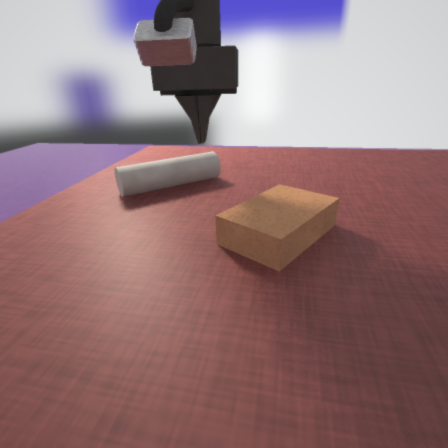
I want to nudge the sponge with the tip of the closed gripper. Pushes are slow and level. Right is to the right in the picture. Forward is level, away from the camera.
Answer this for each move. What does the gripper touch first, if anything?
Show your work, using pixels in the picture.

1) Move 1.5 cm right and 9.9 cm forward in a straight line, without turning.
Path of the gripper's tip: (202, 142) to (216, 128)
Height above the table: 7.1 cm to 7.1 cm
Nothing is in the way.
Answer: Nothing
